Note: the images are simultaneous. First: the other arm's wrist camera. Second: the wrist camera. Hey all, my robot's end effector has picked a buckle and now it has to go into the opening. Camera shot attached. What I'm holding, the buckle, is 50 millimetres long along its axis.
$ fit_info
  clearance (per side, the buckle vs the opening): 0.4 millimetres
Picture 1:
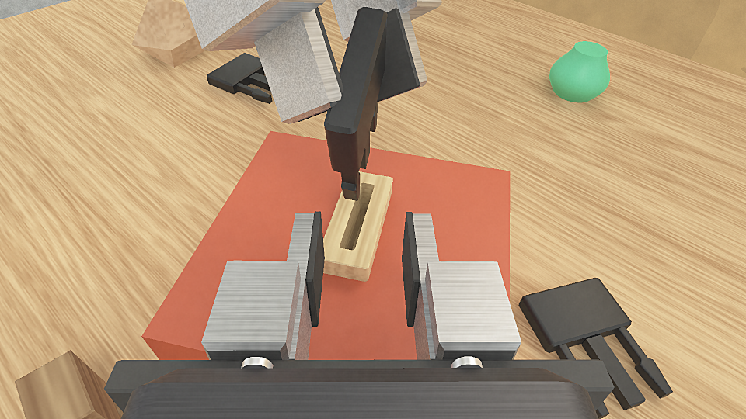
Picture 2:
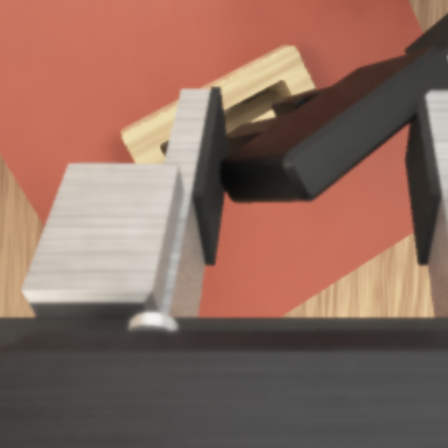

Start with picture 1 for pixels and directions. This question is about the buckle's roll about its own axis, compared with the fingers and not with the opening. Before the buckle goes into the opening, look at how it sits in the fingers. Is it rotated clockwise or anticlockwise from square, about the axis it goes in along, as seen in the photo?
It's rotated anticlockwise from square.

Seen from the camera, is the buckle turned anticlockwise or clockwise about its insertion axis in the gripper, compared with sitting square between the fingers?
Anticlockwise

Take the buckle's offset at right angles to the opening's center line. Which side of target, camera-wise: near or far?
Far.

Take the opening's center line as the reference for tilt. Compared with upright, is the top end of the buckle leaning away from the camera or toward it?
toward

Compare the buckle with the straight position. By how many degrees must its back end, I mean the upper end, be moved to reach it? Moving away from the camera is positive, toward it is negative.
+21°

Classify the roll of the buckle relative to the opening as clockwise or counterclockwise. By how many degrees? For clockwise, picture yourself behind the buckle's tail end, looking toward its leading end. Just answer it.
1° counterclockwise

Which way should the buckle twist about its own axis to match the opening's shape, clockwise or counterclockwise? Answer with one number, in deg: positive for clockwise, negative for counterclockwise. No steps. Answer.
1
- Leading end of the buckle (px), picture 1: [360, 160]
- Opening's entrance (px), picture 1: [358, 214]
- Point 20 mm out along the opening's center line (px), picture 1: [358, 176]
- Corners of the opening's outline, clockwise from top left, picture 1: [361, 182], [374, 184], [354, 250], [338, 247]
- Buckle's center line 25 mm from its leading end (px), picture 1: [359, 120]
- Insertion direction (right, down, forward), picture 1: [-0.04, 0.68, 0.74]
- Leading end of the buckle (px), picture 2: [234, 142]
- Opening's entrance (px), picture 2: [228, 121]
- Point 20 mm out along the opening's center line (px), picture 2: [243, 131]
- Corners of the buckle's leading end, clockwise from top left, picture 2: [169, 171], [281, 98], [291, 117], [181, 192]
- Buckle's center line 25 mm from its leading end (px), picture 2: [296, 131]
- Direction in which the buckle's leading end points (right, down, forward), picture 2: [-0.58, 0.15, 0.80]
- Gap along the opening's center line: 25.1 mm
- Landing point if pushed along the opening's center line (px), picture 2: [216, 127]
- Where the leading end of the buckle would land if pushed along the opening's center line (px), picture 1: [359, 208]
